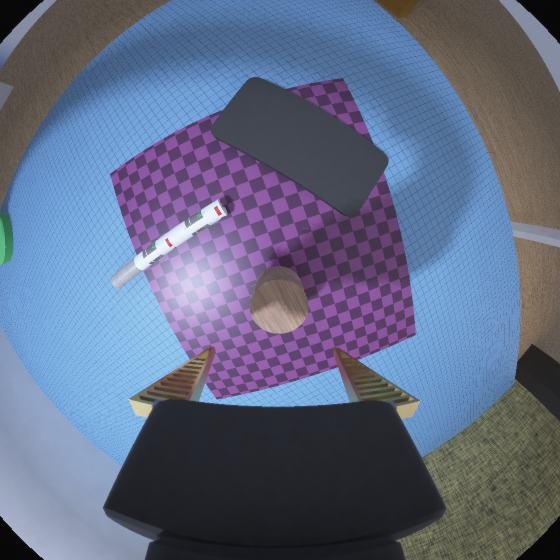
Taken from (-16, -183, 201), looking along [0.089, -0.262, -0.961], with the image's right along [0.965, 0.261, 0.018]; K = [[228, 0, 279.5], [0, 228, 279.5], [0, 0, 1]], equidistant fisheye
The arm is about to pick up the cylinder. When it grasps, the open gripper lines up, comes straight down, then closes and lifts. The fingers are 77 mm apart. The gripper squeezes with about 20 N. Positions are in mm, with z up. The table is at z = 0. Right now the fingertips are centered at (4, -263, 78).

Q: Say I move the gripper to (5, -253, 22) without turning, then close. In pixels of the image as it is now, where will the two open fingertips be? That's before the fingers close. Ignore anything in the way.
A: (233, 304) and (323, 305)

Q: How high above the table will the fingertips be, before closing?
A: 22 mm

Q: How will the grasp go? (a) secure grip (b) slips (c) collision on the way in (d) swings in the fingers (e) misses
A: a

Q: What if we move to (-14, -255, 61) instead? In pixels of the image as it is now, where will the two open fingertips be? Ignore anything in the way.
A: (198, 320) and (308, 322)

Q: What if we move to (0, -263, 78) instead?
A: (209, 348) and (328, 349)

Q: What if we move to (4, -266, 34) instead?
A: (227, 322) and (320, 323)

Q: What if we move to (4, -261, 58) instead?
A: (222, 332) and (328, 333)
